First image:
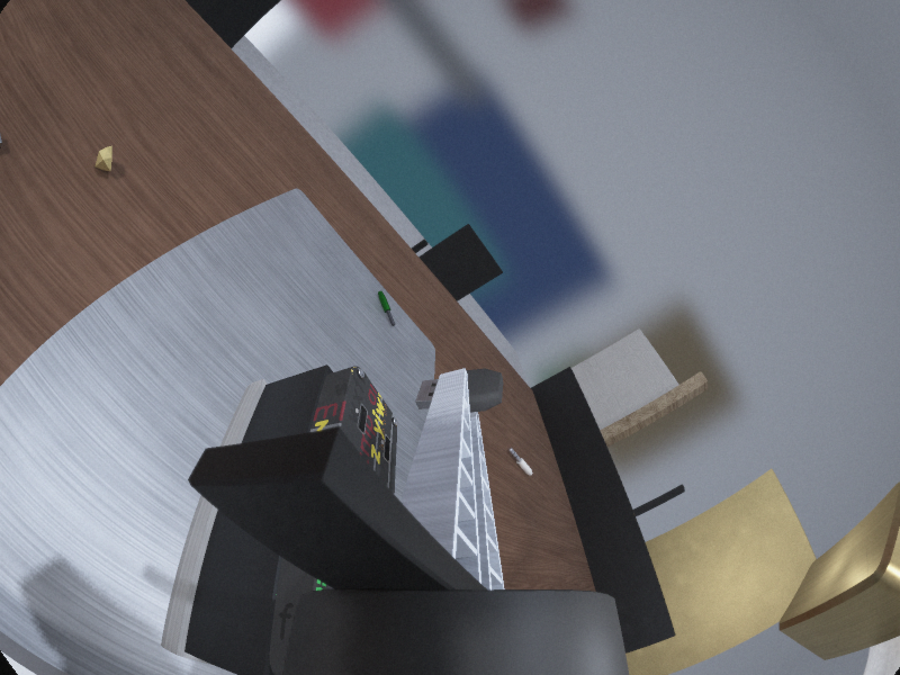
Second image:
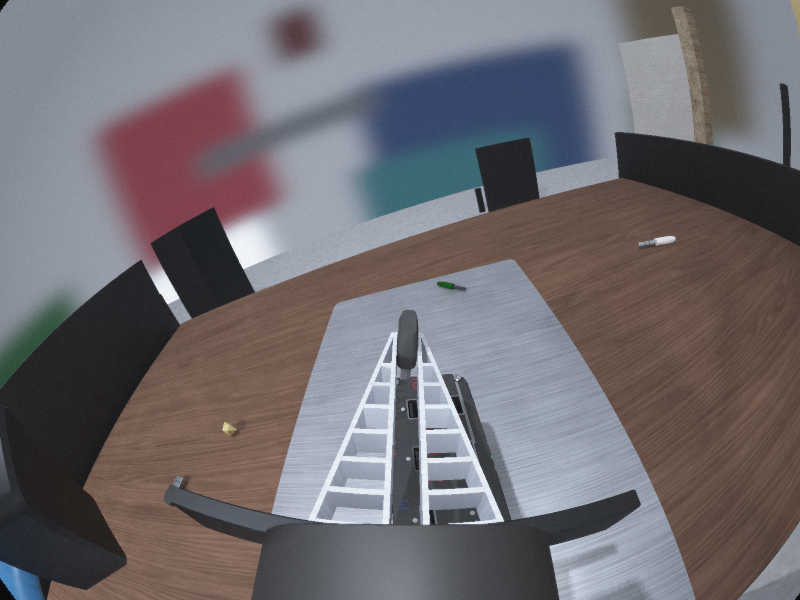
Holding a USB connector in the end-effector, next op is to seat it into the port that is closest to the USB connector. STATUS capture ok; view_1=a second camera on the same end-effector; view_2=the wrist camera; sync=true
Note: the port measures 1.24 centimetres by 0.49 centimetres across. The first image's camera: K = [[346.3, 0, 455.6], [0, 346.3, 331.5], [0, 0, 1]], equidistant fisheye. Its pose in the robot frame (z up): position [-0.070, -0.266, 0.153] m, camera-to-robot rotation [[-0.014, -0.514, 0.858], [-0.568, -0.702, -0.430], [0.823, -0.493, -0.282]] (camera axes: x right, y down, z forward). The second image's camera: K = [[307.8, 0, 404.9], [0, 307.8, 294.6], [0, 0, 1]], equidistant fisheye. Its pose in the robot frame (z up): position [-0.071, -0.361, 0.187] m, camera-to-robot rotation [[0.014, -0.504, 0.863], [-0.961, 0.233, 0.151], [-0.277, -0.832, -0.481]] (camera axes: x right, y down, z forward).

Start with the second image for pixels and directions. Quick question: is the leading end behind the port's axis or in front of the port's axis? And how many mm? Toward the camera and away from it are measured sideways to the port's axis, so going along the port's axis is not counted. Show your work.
The second image: leading end at (405, 369), port at (413, 408)
The first image: leading end at (420, 394), port at (362, 418)
Let g be the gap along the axis, d the offset away from the second image's camera, and s the offset to the right in the second image
s ≈ -4.0 mm
In the second image it looks 18.4 mm out along the axis: 0.64 g + 0.76 d + 0.01 s = 18.4
In the first image it looks 24.2 mm out along the axis: 0.9 g + 0.34 d + 0.28 s = 24.2
Solving: g = 27.8 mm, d = 0.8 mm
Answer: Behind, 0.8 mm
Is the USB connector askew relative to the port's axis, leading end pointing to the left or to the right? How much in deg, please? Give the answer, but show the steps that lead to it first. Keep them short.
Leading end at (405, 369)
30 mm back along its center line: (409, 324)
If it were straight, that would be at (404, 314)
The difference has a component of 4.5 px to the right
At about 2.52 px/mm, that's 4.5 / 2.52 = 1.8 mm
Its back end leans asin(1.8 / 30) = 3° that way, so its leading end points to the left
Answer: Left, 3°
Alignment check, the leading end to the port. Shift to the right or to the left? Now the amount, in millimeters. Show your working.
Leading end at (405, 369), port at (413, 408)
Gap along the axis ≈ 28.1 mm
Pushed straight in, it lands at (405, 408)
Its miss has a component of 7.8 px to the left
Scale that way ≈ 1.93 px/mm
Offset = 7.8 / 1.93 = 4.0 mm
Answer: Right, 4.0 mm
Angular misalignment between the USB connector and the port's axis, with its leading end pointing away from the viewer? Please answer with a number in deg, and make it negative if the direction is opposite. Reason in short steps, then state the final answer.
If it were straight, the USB connector would be seen about 48° from end-on
It's seen about 35° from end-on
Its back end leans 48 - 35 = 13° toward the viewer, so its leading end points away from the viewer
Answer: +13
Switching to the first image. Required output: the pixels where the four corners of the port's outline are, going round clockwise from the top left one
(361, 404), (366, 411), (363, 433), (357, 426)
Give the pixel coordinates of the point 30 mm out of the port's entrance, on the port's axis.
(428, 401)
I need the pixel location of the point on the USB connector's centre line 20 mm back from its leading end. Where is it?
(470, 390)
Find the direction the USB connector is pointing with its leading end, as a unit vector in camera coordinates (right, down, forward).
[-0.95, 0.13, 0.28]
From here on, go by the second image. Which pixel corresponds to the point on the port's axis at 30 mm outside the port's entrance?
(413, 366)
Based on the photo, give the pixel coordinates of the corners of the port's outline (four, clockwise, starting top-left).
(407, 400), (416, 399), (419, 417), (409, 418)
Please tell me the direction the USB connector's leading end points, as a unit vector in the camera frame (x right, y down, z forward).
[-0.05, 0.75, 0.66]
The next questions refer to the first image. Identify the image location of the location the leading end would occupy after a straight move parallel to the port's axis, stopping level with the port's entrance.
(358, 411)
